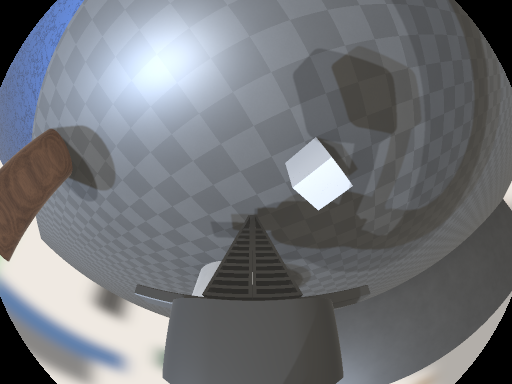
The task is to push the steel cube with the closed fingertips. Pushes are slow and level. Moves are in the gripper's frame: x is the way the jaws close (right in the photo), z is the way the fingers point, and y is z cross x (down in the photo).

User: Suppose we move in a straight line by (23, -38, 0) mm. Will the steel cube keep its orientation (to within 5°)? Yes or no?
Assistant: No

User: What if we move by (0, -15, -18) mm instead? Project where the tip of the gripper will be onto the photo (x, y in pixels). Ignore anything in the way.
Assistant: (252, 226)

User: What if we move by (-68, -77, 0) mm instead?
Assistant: (124, 112)
